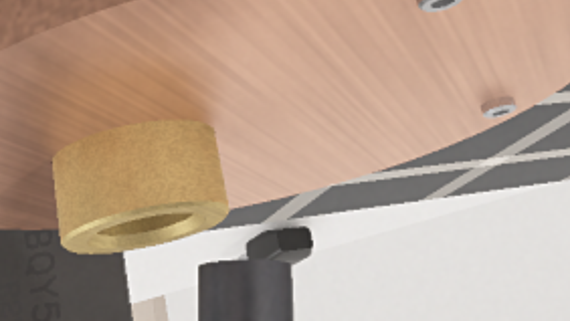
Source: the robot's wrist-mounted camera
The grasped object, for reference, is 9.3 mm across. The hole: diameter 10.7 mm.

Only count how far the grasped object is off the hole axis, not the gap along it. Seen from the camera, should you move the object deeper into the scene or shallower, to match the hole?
Deeper
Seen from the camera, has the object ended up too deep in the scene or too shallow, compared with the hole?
Too shallow
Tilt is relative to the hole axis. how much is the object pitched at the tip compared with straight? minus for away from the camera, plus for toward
+2°
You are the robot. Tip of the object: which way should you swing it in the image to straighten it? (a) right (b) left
b
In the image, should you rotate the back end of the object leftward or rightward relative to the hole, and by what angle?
Rightward, 11°
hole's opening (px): (146,230)
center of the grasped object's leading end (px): (244,265)
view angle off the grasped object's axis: 83°
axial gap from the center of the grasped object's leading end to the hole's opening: 6.1 mm
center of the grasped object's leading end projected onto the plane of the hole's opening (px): (232,202)
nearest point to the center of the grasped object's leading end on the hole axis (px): (156,293)
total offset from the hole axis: 10.4 mm
